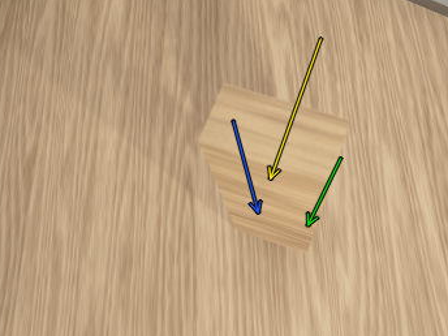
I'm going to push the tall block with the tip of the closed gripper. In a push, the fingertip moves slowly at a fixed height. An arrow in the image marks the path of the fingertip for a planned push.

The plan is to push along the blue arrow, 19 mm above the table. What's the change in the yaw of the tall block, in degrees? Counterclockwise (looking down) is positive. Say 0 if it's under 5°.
28
